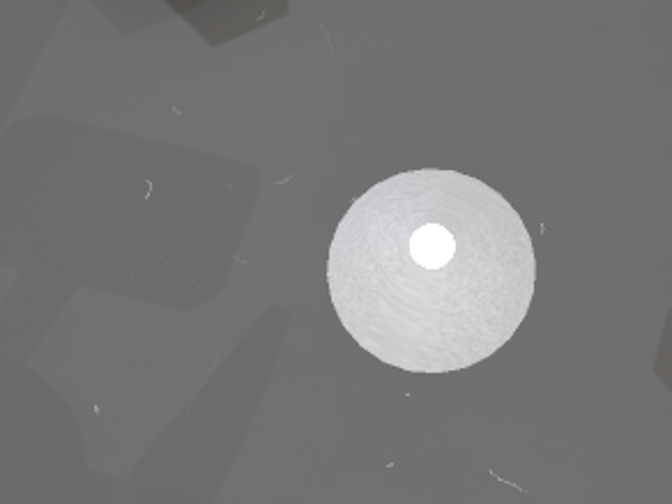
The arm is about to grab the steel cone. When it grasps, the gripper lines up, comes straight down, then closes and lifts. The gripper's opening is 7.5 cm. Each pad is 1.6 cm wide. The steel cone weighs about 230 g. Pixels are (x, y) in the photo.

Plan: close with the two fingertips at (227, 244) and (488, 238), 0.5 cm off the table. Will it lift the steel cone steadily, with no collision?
No
